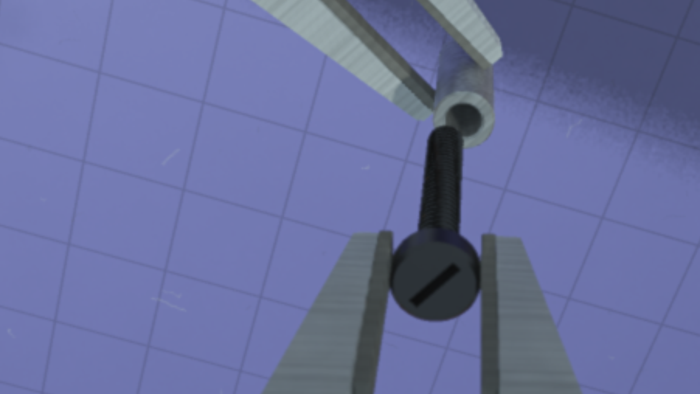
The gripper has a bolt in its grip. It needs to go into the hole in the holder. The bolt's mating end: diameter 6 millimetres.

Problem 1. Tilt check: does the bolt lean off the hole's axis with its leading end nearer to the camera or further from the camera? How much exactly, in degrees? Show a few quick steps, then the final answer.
If it were straight, the bolt would be seen about 24° from end-on
It's seen about 24° from end-on
Its back end leans 24 - 24 = 0°
So: 0°
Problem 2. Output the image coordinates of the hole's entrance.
x=463, y=121
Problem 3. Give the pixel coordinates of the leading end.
x=445, y=140
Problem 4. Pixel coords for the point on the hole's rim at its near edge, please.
x=464, y=103
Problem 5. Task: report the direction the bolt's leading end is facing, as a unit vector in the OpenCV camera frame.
[0.00, -0.35, 0.94]
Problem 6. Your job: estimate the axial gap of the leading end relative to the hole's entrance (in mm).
8.6 mm
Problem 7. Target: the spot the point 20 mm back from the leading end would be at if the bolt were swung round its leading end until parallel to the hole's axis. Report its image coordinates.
x=441, y=196
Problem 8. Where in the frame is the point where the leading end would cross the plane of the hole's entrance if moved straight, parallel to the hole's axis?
x=447, y=120
